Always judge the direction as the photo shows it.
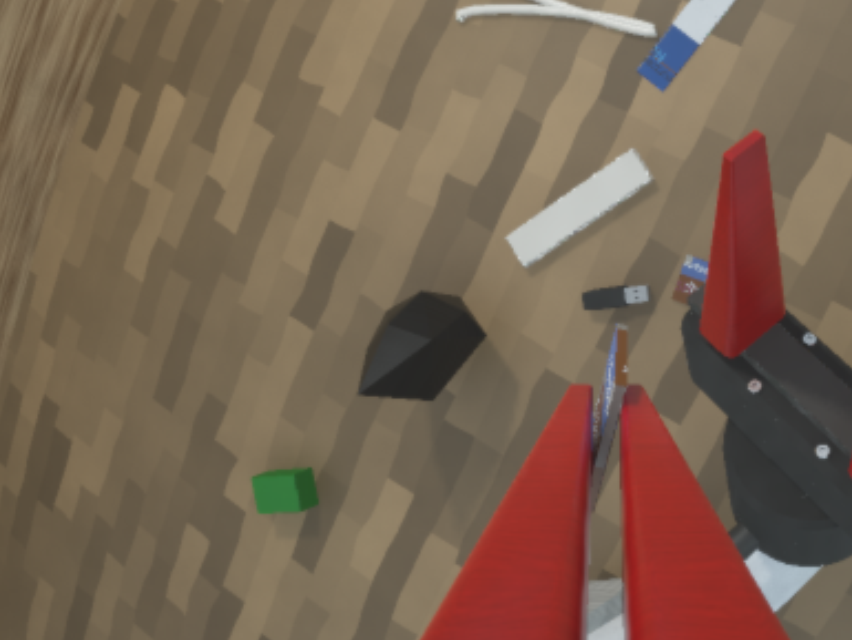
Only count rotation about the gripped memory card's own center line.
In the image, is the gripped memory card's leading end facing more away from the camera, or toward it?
Away
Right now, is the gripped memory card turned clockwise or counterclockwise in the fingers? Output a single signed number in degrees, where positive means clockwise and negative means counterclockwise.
13
